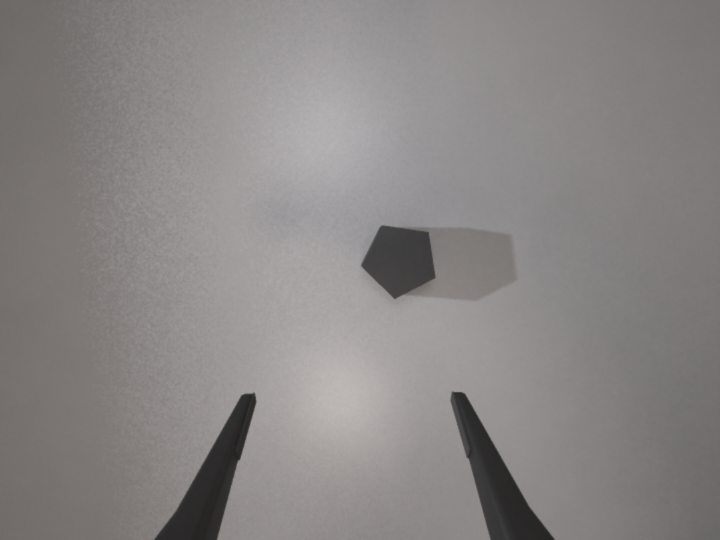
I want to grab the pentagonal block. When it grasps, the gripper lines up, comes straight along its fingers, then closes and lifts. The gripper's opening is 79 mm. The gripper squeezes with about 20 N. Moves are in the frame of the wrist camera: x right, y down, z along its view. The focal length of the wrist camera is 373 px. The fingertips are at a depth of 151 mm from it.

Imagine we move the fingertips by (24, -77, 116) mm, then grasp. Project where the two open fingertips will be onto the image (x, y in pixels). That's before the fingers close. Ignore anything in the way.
(335, 234) and (445, 234)

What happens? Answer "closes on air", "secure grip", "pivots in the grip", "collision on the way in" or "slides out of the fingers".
secure grip
